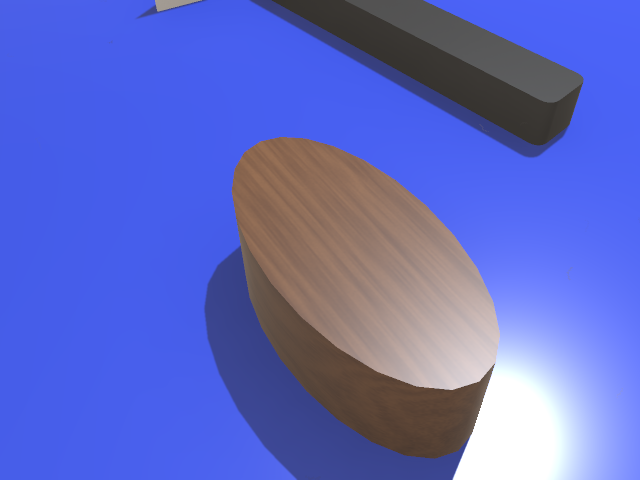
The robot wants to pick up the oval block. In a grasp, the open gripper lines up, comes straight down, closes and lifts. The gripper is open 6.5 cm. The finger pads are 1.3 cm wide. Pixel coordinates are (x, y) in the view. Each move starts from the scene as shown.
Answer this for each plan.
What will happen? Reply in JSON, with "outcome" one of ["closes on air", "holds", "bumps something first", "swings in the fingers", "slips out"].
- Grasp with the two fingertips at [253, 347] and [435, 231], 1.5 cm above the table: {"outcome": "holds"}
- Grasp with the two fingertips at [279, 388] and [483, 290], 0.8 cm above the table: {"outcome": "holds"}
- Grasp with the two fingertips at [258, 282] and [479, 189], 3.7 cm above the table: {"outcome": "closes on air"}
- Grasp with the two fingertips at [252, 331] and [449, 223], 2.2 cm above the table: {"outcome": "holds"}
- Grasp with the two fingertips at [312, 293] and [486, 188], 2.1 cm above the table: {"outcome": "bumps something first"}
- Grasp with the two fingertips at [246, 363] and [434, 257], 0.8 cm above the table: {"outcome": "holds"}
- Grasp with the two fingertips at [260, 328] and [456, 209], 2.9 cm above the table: {"outcome": "holds"}
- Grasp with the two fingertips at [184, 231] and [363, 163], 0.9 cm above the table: {"outcome": "slips out"}
